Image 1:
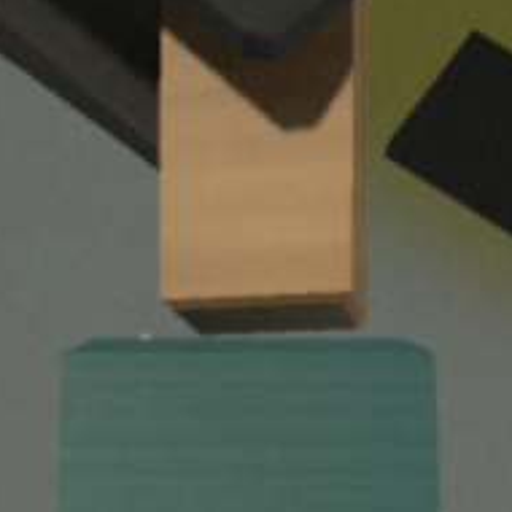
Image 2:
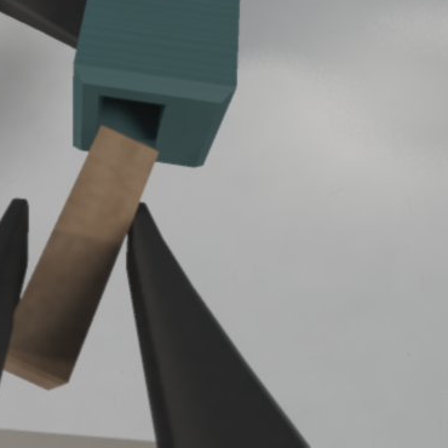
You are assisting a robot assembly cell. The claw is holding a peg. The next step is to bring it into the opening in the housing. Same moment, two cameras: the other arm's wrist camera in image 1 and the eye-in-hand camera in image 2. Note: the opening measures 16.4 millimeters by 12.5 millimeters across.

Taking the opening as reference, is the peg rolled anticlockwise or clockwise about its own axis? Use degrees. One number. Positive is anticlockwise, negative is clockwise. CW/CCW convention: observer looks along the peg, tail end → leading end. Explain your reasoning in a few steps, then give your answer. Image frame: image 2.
Across its leading end, its midline runs from (97, 143) to (144, 165)
Matched to the opening, that would run from (96, 145) to (145, 162)
So it's rolled about 11° clockwise
Answer: -11
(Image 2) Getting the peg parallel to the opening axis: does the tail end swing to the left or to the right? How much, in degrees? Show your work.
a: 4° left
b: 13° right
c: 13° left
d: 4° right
Leading end at (120, 154)
30 mm back along its center line: (59, 296)
If it were straight, that would be at (97, 307)
The difference has a component of 39.3 px to the left
At about 5.99 px/mm, that's 39.3 / 5.99 = 6.6 mm
Its tail end leans asin(6.6 / 30) = 13° that way, so its leading end points to the right
Answer: b
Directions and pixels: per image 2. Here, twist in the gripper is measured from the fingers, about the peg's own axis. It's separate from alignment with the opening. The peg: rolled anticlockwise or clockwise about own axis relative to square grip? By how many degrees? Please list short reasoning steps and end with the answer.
Across its leading end, its midline runs from (97, 143) to (144, 165)
Square in the fingers, that would run from (96, 145) to (145, 162)
So it's rolled about 11° clockwise
Answer: 11° clockwise
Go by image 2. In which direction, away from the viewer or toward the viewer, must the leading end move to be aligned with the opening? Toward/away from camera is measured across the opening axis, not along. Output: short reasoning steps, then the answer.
Image 2: leading end at (120, 154), opening at (128, 125)
Image 1: leading end at (267, 320), opening at (241, 384)
Let g be the gap along the axis, d the offset away from image 2's camera, and s the offset to the right in image 2
s ≈ -0.8 mm
In image 2 it looks 5.7 mm out along the axis: 0.83 g + 0.56 d = 5.7
In image 1 it looks 2.2 mm across the axis (right is positive): 1.0 d = 2.2
Solving: g = 5.4 mm, d = 2.2 mm
Answer: Toward
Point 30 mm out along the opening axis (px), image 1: (241, 63)
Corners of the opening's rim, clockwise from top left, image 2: (98, 95), (167, 105), (155, 151), (95, 142)
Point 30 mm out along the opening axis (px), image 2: (106, 273)
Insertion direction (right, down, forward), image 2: [0.16, -0.86, 0.48]
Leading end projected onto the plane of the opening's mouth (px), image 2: (124, 130)
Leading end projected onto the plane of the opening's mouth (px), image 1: (267, 381)
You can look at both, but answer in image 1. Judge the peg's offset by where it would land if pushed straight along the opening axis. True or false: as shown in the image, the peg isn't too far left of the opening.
True
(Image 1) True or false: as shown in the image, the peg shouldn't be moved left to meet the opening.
False
